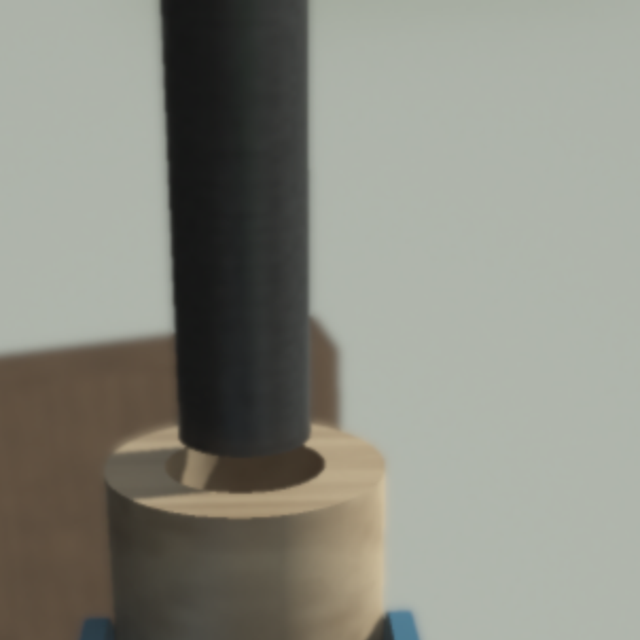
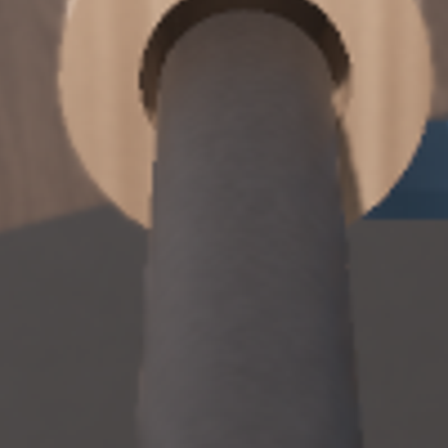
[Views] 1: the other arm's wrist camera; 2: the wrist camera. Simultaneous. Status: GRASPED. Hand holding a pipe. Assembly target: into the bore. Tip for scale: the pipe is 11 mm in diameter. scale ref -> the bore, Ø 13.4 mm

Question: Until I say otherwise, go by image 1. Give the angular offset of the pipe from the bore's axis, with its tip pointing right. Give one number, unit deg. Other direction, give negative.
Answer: 0
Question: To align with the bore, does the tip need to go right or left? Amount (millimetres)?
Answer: 0.0 mm
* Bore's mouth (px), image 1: (245, 464)
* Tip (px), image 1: (244, 434)
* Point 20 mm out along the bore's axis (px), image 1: (239, 221)
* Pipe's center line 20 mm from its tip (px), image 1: (238, 188)
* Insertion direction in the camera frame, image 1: [0.00, 0.90, 0.44]
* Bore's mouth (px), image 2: (245, 81)
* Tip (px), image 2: (245, 95)
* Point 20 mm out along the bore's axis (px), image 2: (246, 194)
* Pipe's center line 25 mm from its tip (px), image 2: (247, 243)
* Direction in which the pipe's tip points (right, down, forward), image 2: [-0.02, -0.45, 0.89]
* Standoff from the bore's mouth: 2.6 mm
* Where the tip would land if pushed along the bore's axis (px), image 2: (245, 81)
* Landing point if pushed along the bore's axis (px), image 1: (245, 464)
